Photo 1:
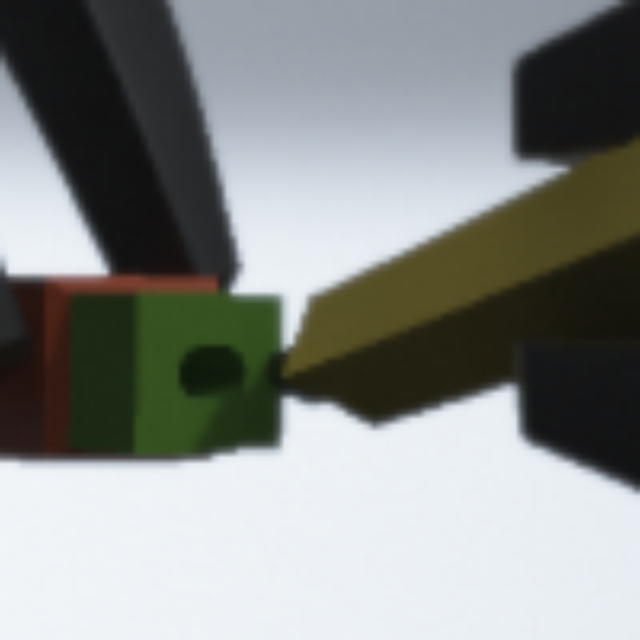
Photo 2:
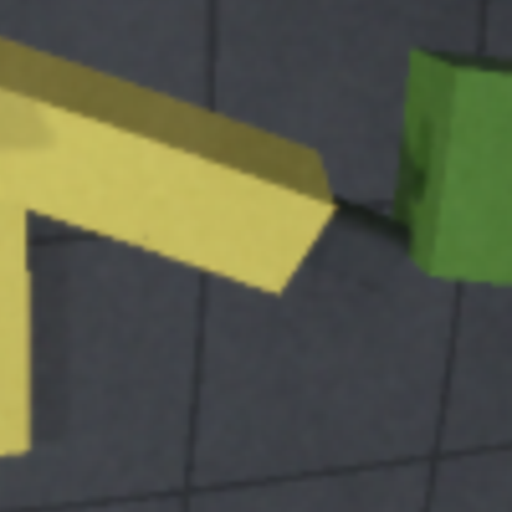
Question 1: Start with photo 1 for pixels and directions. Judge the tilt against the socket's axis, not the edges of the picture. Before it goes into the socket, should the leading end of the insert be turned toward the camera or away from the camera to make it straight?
toward
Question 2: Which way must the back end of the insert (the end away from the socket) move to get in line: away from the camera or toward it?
Away from the camera
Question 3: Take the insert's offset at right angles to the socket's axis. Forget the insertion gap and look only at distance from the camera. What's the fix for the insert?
Move it toward the camera.
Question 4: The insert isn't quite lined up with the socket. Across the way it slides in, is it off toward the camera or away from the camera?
away
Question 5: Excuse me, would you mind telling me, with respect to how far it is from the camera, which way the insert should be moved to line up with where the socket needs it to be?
Nearer the camera
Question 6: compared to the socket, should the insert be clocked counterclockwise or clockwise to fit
counterclockwise
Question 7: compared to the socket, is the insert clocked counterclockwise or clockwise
clockwise
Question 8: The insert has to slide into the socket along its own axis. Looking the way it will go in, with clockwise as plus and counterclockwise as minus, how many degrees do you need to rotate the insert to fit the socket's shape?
-26.1°
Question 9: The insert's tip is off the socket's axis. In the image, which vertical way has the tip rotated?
Down
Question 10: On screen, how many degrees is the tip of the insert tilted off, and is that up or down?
9.1°, down
